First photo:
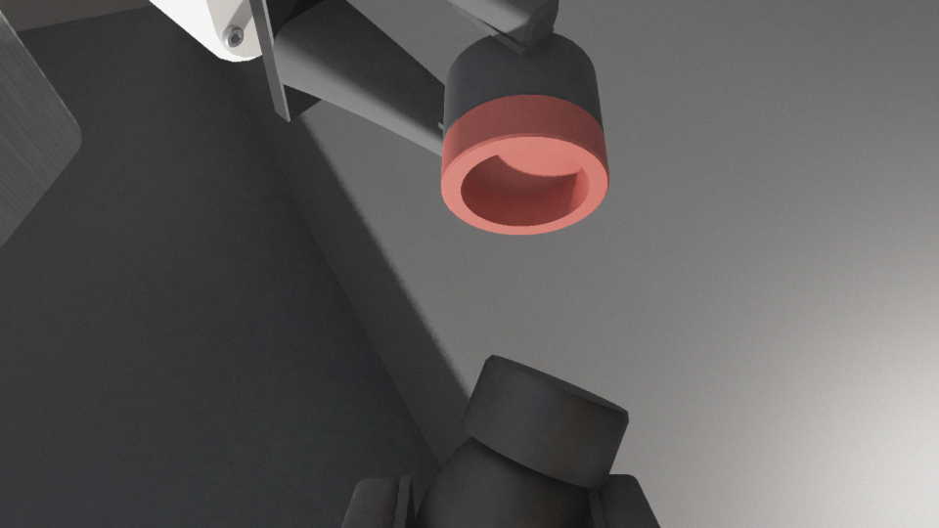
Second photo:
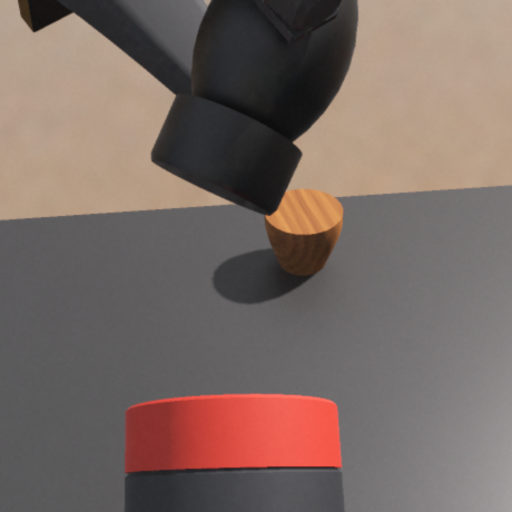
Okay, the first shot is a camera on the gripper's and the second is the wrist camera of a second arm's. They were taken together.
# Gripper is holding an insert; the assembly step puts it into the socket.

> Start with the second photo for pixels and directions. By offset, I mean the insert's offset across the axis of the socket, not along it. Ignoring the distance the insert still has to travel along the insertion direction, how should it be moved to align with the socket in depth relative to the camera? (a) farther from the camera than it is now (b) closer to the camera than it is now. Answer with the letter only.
b
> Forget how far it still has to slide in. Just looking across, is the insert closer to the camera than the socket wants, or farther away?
farther away
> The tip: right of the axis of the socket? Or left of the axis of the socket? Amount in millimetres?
Left, 1.9 mm
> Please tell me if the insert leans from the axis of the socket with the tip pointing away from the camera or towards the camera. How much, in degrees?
Away, 20°
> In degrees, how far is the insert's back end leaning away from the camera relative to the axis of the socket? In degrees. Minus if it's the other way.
-20
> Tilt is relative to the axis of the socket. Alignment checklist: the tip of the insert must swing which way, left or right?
right
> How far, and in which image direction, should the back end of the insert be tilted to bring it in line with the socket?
26° to the left
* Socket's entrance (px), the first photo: x=524, y=191
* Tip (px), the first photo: x=558, y=382
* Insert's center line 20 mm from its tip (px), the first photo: x=505, y=519
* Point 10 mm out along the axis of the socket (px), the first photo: x=527, y=241
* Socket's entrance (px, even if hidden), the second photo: x=230, y=408
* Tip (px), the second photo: x=211, y=188
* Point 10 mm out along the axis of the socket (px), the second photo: x=228, y=335
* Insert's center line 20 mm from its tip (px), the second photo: x=266, y=66
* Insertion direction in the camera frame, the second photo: [0.02, 0.96, -0.27]
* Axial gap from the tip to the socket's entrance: 33.8 mm
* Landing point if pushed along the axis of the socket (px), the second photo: x=216, y=411
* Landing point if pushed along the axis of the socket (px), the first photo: x=545, y=186
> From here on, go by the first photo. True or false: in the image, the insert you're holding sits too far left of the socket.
False
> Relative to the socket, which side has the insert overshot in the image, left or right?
Right
